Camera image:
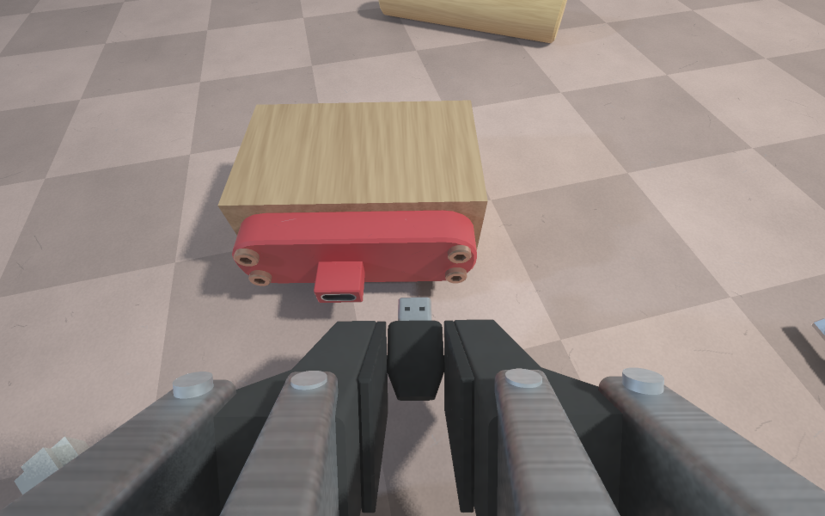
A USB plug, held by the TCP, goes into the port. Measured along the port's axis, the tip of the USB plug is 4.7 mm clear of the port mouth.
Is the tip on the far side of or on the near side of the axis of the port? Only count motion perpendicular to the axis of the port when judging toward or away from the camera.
near side
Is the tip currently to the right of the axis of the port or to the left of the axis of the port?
right
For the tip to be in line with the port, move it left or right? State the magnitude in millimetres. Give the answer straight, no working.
20 mm left
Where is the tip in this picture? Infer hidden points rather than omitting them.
[414, 299]
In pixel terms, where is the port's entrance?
[338, 297]
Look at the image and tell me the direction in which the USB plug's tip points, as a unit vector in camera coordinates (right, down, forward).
[0.00, -0.82, 0.57]
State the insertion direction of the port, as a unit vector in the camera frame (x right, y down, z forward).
[0.00, -0.82, 0.57]
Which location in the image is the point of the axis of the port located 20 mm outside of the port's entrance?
[330, 369]
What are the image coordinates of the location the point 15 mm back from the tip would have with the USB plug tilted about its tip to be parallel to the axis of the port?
[415, 357]
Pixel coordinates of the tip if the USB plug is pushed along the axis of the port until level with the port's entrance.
[414, 283]
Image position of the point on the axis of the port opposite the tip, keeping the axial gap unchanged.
[336, 312]
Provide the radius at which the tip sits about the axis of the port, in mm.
22
